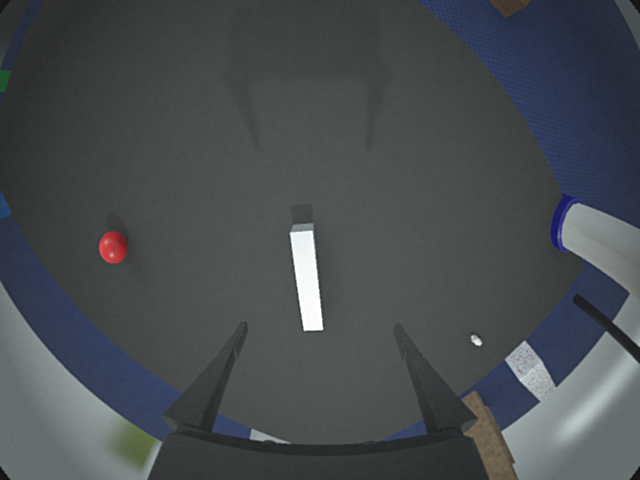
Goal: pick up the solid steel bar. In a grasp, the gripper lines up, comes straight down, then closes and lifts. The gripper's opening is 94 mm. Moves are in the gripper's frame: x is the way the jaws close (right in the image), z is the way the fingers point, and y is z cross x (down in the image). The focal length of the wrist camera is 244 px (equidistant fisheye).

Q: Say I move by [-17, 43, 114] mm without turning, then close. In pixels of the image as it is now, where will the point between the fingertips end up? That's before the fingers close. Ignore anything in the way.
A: [305, 291]

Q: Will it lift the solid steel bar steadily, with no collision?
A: Yes.
